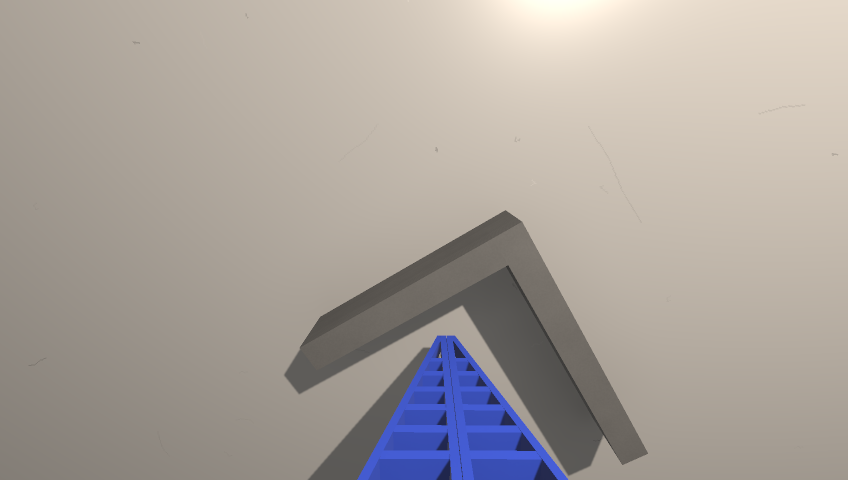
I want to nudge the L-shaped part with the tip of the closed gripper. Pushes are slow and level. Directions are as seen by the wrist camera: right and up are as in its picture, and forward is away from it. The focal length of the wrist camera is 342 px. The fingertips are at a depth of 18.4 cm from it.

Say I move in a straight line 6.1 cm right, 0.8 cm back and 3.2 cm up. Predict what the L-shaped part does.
It slides along with almost no turn.
